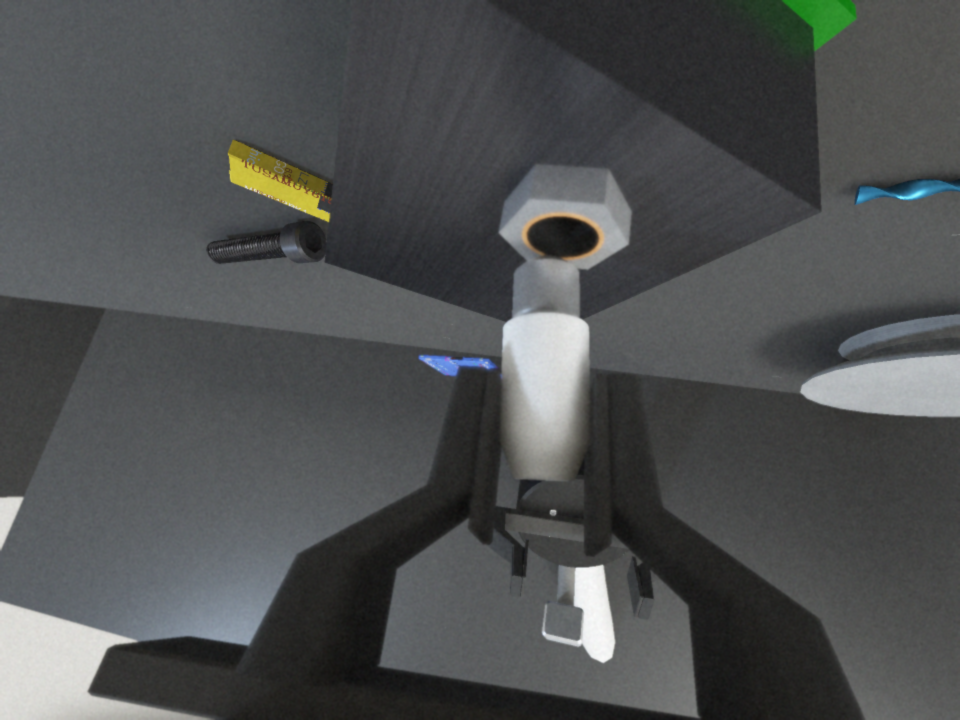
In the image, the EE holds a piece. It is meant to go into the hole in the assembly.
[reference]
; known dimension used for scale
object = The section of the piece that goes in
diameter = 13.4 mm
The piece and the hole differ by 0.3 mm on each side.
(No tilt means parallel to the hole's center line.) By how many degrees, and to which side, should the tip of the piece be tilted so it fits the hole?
7° to the right
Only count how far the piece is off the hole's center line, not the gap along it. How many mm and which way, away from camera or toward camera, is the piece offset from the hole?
7.0 mm away from the camera.
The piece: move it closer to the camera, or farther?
Closer
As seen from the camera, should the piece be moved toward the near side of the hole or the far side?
near
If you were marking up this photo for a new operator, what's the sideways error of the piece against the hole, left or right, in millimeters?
Left, 2.3 mm
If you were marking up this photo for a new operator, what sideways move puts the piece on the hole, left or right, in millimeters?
Right, 2.3 mm
